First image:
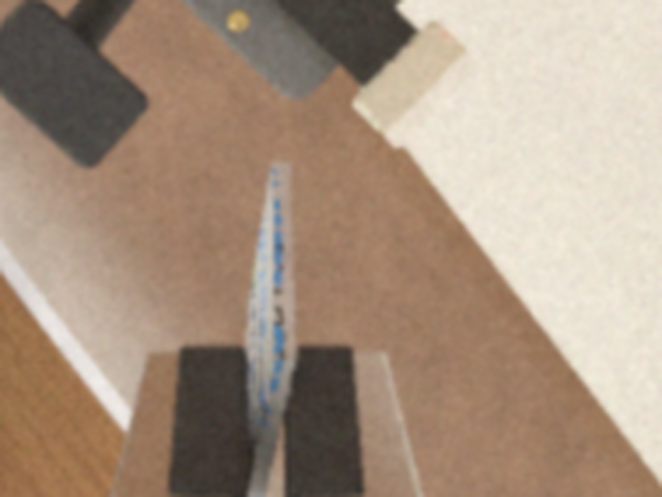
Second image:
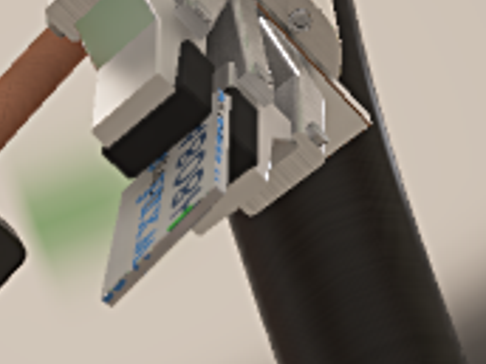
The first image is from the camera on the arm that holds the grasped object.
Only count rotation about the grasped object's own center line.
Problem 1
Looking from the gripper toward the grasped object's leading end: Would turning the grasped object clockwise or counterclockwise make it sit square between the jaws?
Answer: counterclockwise
